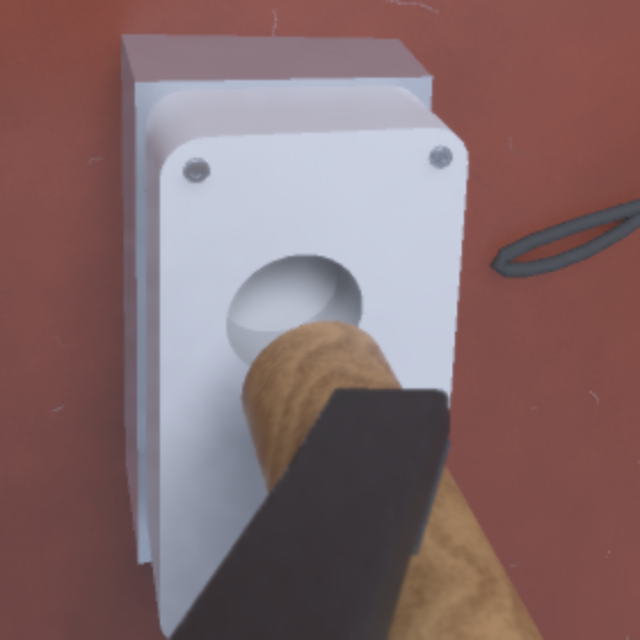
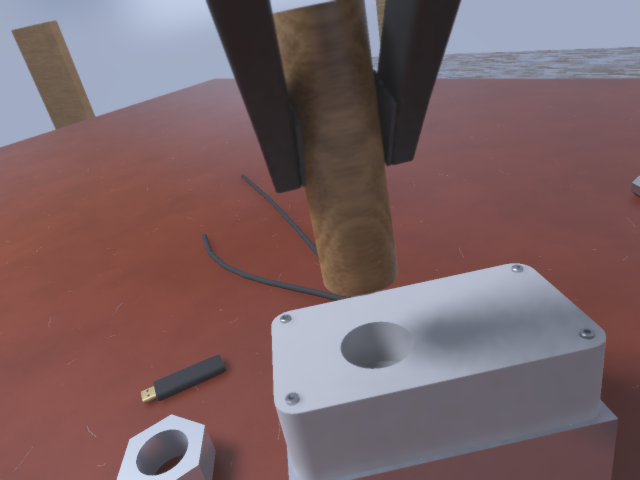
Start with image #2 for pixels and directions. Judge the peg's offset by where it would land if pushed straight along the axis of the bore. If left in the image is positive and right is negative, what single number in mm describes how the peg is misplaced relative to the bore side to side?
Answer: +1.6 mm
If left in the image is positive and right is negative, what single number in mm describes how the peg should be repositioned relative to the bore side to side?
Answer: -1.6 mm
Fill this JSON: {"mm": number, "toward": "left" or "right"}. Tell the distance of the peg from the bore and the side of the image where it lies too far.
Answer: {"mm": 1.6, "toward": "left"}
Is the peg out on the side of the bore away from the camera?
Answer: No
